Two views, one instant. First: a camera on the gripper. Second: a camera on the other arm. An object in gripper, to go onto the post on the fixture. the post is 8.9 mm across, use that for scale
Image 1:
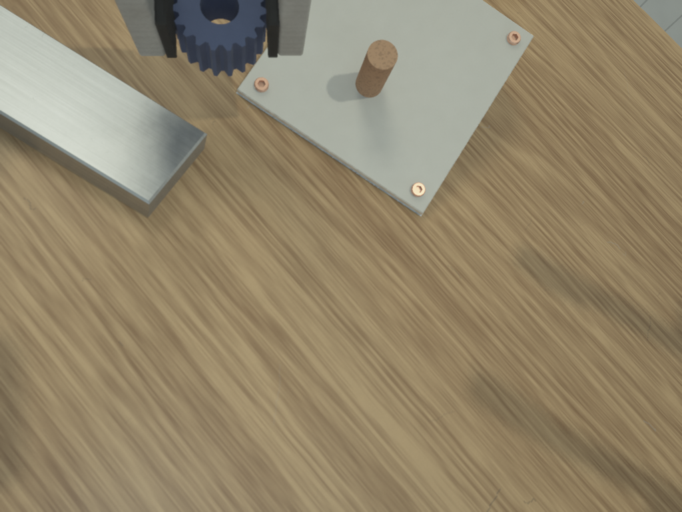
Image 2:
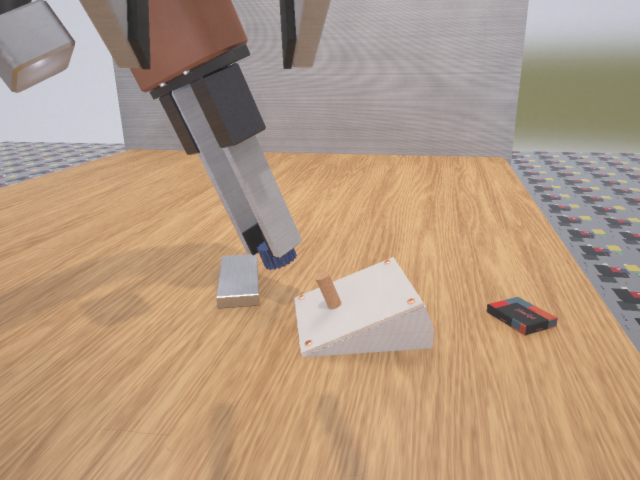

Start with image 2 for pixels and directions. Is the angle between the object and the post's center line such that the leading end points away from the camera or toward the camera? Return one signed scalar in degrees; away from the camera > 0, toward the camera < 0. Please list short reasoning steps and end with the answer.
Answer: Leading end at (281, 261)
10 mm back along its center line: (275, 248)
If it were straight, that would be at (275, 248)
The difference has a component of 0.1 px toward the camera
At about 0.48 px/mm, that's 0.1 / 0.48 = 0.2 mm
Its rear end leans asin(0.2 / 10) = 1° that way, so its leading end points away from the camera
So: 1
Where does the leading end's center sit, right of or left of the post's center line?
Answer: Left
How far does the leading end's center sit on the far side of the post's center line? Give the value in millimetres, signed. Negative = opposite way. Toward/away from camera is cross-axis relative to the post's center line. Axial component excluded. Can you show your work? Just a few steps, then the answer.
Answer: Image 2: leading end at (281, 261), post at (322, 276)
Image 1: leading end at (221, 35), post at (382, 54)
Let g be the gap along the axis, d the offset away from image 2's camera, and s the offset to the right in image 2
s ≈ -20.0 mm
In image 2 it looks 20.4 mm out along the axis: 0.91 g + 0.4 d + 0.01 s = 20.4
In image 1 it looks -41.2 mm across the axis (right is positive): -1.0 d + 0.05 s = -41.2
Solving: g = 5.0 mm, d = 40.2 mm
So: 40.2
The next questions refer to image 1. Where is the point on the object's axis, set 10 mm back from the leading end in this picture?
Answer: (220, 15)
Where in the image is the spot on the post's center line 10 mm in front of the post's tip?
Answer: (390, 38)
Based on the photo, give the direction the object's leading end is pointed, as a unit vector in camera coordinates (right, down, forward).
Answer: [-0.16, 0.13, 0.98]
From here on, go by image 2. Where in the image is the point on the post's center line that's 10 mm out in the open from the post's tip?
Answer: (315, 262)
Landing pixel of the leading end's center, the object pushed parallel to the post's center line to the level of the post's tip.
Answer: (283, 267)
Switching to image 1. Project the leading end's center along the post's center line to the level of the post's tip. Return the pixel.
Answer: (222, 43)
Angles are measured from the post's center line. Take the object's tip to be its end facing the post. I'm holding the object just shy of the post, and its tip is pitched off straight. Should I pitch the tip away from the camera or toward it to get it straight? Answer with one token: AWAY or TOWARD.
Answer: AWAY
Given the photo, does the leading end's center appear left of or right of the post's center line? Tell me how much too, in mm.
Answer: Left, 44.5 mm
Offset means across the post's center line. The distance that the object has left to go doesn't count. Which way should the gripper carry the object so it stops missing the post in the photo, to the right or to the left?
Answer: It should carry it to the right.
